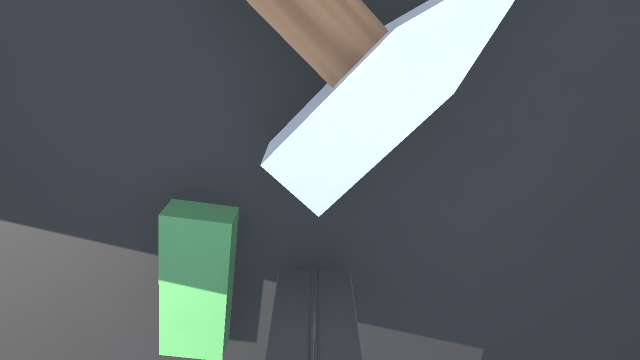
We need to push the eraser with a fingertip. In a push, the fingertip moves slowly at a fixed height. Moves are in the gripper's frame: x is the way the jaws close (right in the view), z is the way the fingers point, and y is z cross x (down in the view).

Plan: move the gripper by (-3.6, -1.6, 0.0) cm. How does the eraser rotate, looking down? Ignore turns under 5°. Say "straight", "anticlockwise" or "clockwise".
anticlockwise

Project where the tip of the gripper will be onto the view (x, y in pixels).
(197, 250)

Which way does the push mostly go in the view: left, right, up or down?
left

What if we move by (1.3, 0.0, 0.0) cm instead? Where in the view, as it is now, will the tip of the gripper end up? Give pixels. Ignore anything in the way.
(355, 294)

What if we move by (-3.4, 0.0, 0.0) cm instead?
(208, 294)
